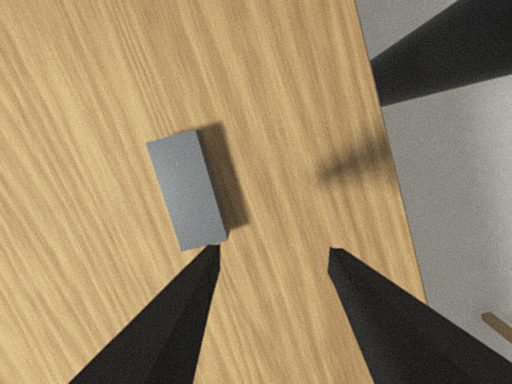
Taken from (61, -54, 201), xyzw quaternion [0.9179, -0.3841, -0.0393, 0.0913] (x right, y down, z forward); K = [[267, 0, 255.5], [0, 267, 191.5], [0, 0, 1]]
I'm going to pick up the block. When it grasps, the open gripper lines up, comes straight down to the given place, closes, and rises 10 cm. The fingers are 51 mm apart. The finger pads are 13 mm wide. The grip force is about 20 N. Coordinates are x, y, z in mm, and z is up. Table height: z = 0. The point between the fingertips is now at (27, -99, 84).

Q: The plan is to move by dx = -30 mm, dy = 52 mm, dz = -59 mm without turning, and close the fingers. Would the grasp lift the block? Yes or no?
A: No

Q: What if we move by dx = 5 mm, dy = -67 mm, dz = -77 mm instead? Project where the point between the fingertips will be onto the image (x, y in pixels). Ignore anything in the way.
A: (331, 266)

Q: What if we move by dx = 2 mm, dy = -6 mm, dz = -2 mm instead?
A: (285, 261)

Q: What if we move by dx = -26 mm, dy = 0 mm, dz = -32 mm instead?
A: (240, 263)

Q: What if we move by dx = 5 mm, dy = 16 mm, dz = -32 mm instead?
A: (257, 209)

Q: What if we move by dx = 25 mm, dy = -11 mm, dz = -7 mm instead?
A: (325, 233)

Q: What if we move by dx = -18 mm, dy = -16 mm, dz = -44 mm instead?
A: (267, 262)

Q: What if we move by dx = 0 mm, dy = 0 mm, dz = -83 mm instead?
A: (267, 211)
